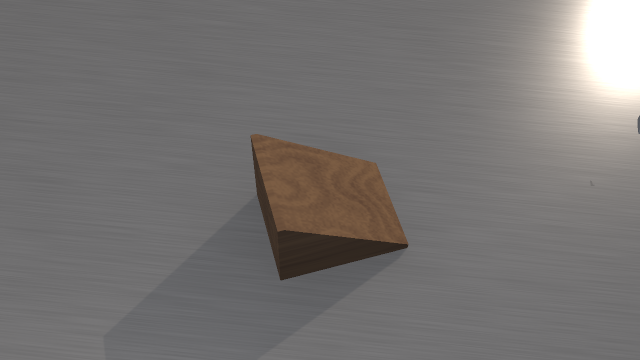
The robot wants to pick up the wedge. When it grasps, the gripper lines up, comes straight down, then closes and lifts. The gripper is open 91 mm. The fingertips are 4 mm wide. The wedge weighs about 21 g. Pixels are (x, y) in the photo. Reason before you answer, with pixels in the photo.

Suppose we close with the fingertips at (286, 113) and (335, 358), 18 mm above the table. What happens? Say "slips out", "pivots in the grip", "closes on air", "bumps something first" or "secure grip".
Way in: clear.
The fingers overlap it by 14 mm from their tips.
Width at the pads: 35 mm
Once gripped, the pads press on it about 5° from head-on.
Weight: about 21 g
Center of mass: (313, 207), 3 mm horizontally from the middle of where it's gripped
The pads can hold that.
Answer: secure grip
